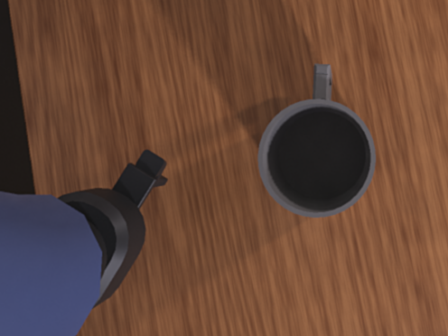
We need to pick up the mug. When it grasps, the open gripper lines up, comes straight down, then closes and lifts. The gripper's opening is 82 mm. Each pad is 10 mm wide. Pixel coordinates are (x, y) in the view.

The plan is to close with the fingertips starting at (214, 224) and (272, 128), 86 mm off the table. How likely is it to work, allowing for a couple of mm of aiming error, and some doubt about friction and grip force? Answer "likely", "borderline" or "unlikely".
unlikely
